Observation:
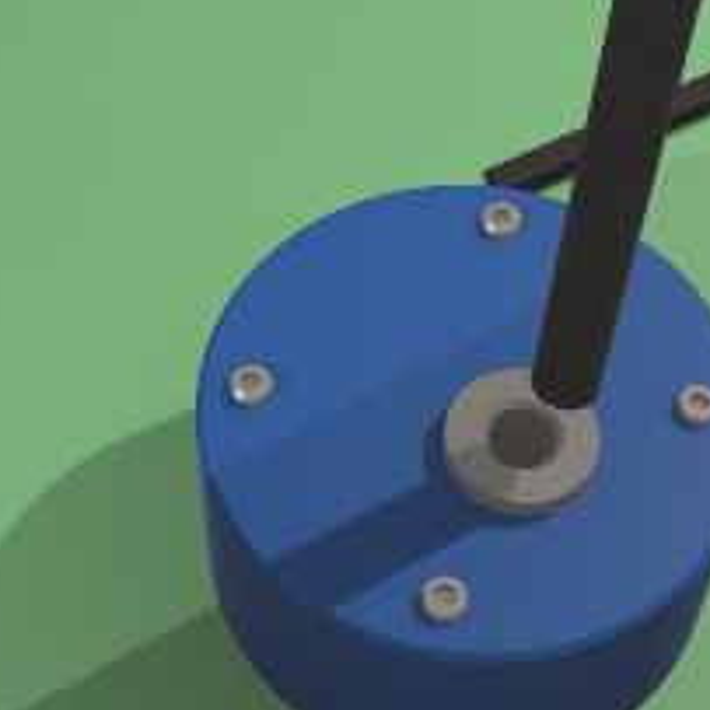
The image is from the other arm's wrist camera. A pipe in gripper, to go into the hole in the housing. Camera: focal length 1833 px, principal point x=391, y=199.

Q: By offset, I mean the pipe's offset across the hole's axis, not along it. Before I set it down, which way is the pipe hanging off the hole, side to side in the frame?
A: Right

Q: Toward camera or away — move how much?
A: 2 mm toward the camera.

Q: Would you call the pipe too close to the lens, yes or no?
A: No

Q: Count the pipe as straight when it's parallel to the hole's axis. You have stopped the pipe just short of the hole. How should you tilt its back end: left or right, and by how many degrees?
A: Left, 1.6°

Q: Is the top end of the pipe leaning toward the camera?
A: No

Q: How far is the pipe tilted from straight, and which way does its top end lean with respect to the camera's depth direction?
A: 7.1 degrees, top end away from the camera

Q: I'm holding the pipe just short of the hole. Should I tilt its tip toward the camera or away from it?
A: Away from the camera.
